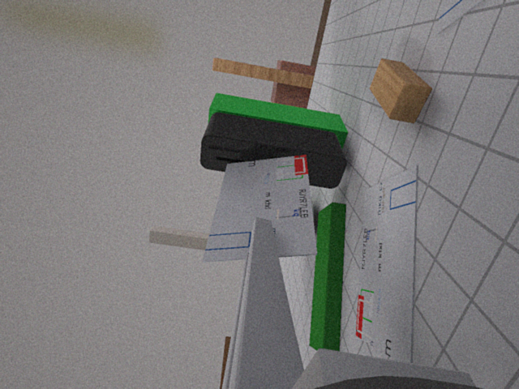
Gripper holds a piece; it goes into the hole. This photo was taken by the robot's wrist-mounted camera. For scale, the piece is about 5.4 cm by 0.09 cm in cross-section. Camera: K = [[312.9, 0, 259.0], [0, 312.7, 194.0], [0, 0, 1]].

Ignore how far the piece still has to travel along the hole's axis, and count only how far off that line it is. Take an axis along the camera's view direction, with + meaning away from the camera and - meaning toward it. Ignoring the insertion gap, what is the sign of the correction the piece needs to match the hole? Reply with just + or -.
+

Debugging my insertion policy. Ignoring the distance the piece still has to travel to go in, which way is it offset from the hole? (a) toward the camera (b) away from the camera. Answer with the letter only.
a

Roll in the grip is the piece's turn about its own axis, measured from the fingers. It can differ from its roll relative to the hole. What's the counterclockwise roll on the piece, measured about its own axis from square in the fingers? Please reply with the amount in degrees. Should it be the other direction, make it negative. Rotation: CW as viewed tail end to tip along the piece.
+25

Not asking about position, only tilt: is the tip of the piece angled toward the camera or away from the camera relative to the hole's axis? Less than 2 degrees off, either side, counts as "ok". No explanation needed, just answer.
toward

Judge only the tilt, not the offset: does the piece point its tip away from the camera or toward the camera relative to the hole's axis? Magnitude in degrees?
toward, 3 degrees

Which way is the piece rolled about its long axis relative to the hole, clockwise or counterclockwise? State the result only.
counterclockwise

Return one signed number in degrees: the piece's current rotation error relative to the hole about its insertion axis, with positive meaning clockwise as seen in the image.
-19

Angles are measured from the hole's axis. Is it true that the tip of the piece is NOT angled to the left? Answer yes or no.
yes

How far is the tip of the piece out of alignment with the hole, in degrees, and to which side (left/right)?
2 degrees, right

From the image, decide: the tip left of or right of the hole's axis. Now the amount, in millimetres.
right, 6.5 mm

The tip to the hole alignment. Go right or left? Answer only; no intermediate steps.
left

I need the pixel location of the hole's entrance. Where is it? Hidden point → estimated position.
x=256, y=164

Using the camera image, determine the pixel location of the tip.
x=265, y=159

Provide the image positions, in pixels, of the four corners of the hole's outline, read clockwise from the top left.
x=216, y=156, x=296, y=169, x=295, y=172, x=215, y=159

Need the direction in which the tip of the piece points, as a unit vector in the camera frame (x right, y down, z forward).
[0.06, -0.62, 0.78]

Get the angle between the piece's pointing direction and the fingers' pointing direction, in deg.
6 degrees

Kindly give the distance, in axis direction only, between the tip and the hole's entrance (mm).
1.2 mm

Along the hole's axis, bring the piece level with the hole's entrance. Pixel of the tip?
x=265, y=159
